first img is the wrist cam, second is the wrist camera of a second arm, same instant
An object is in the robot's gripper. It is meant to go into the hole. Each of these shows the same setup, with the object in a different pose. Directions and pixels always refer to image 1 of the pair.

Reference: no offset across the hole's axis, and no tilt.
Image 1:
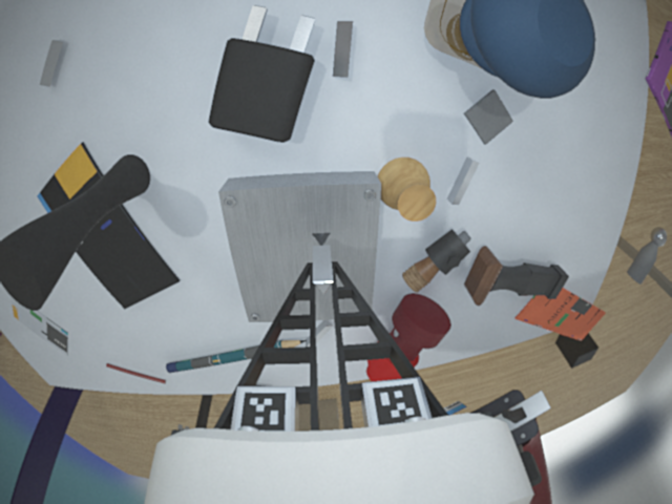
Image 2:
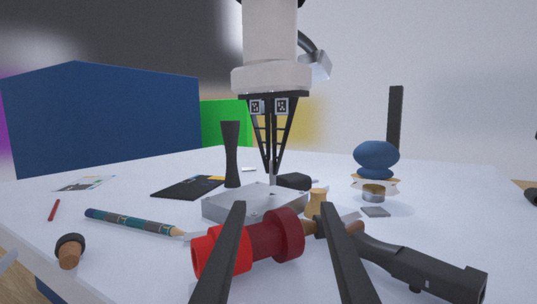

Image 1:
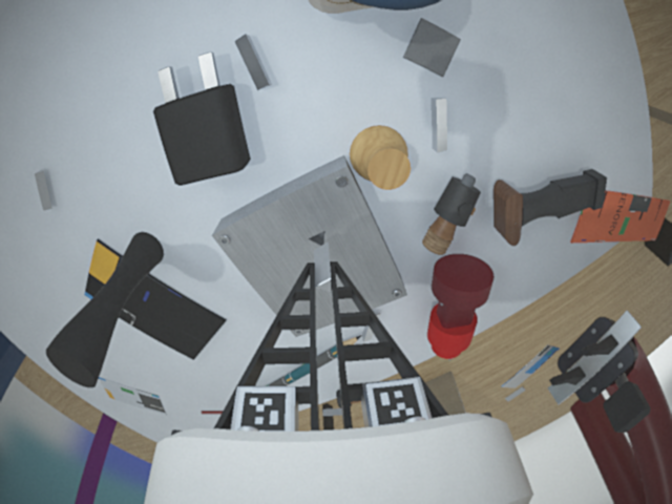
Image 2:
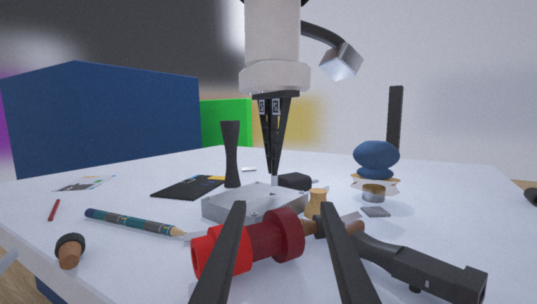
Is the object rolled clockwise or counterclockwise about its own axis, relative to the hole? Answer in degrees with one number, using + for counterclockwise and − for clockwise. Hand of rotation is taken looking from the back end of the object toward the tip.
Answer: 6
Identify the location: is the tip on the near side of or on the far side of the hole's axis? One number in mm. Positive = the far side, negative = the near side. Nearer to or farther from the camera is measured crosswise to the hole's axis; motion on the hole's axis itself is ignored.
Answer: -1
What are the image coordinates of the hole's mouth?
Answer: (318, 239)

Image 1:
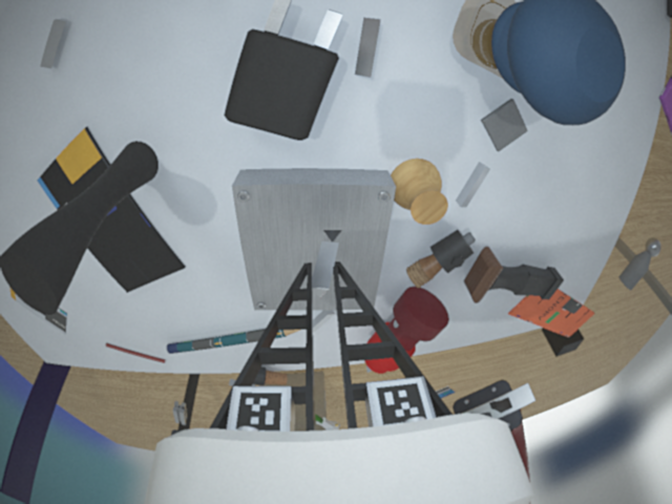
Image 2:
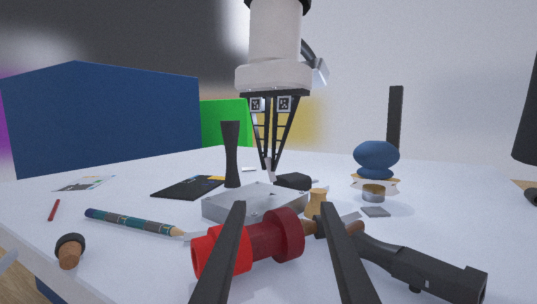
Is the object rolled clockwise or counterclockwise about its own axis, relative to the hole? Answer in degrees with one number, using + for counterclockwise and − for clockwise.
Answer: 3
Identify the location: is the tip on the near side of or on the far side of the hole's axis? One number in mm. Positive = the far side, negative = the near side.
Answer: -4
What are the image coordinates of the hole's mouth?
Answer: (332, 234)

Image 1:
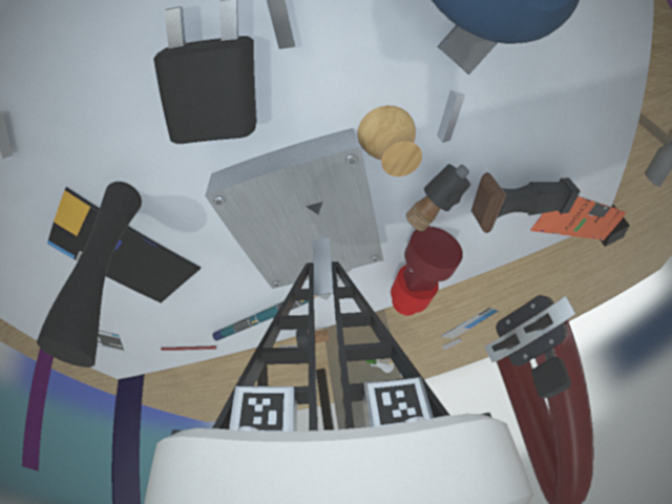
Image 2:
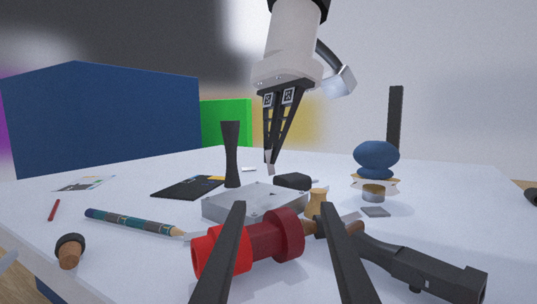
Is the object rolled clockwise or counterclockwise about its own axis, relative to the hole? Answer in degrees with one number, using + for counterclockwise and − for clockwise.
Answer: -3
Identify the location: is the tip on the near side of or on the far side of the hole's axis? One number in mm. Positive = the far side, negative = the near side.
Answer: 1
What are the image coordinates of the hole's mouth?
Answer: (315, 208)

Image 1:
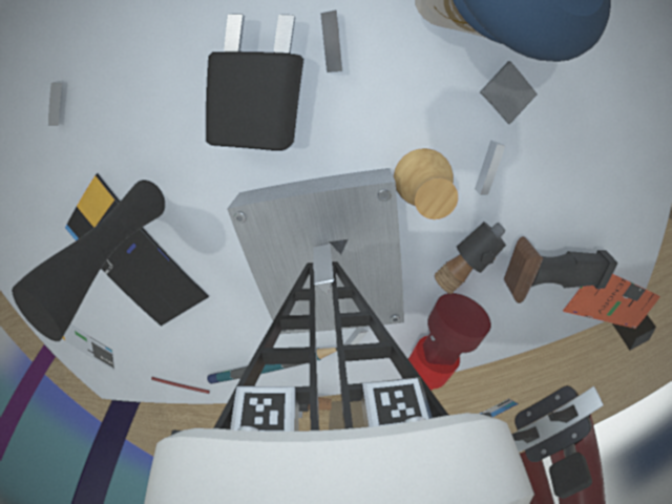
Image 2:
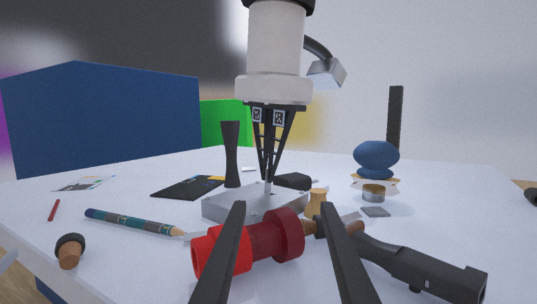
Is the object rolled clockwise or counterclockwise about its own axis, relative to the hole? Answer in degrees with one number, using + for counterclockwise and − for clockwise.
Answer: 1
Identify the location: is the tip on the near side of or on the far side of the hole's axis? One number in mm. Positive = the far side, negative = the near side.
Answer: 2
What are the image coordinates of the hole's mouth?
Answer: (339, 245)

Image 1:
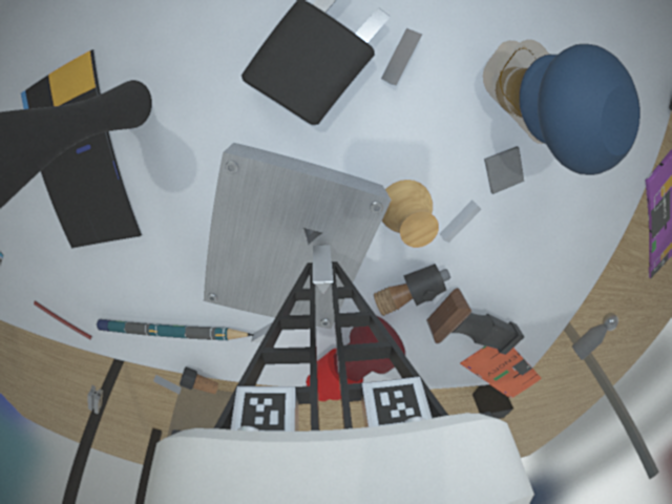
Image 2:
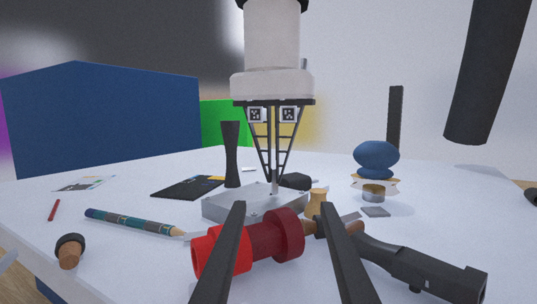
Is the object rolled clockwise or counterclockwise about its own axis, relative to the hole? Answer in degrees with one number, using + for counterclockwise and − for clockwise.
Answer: 19
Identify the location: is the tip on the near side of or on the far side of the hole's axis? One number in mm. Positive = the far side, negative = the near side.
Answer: 6
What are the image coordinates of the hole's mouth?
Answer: (311, 235)
